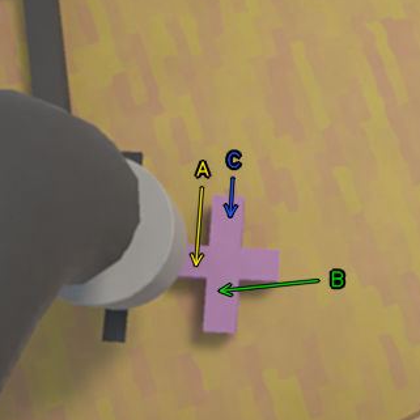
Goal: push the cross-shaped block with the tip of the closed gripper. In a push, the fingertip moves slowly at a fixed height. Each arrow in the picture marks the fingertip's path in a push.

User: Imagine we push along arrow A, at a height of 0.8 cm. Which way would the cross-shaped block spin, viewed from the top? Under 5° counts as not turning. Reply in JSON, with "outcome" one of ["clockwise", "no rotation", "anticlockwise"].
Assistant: {"outcome": "anticlockwise"}
